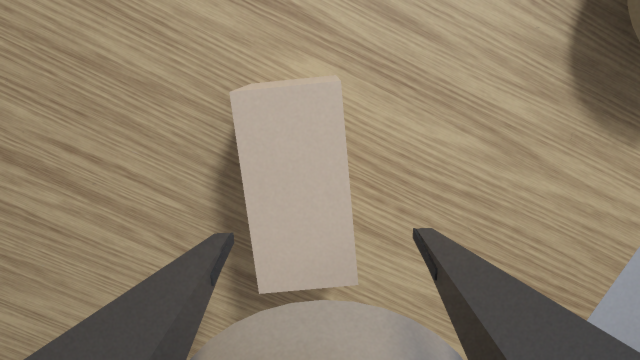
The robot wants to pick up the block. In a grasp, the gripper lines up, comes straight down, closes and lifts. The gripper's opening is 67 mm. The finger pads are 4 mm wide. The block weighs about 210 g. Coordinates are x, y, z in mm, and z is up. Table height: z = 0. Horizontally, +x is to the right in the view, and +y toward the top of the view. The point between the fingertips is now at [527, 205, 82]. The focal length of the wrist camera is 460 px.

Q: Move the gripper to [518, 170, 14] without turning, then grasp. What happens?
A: It's held firmly, and lifts cleanly.

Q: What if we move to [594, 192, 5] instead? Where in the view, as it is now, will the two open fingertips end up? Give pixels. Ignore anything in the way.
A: [383, 205] and [507, 202]

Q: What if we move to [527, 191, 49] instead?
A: [248, 239] and [396, 235]
